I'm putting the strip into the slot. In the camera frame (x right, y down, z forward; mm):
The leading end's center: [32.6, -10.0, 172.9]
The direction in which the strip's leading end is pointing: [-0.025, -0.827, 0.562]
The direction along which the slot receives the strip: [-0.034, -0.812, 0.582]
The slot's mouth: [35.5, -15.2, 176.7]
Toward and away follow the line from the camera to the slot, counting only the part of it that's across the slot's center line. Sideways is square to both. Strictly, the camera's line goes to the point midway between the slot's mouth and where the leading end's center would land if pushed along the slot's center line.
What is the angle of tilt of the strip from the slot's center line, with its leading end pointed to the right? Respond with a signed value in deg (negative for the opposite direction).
+1

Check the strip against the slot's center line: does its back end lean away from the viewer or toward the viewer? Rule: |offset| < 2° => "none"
none

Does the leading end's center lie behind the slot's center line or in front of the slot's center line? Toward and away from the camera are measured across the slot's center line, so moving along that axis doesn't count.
In front

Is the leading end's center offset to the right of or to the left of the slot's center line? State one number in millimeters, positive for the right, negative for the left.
-3
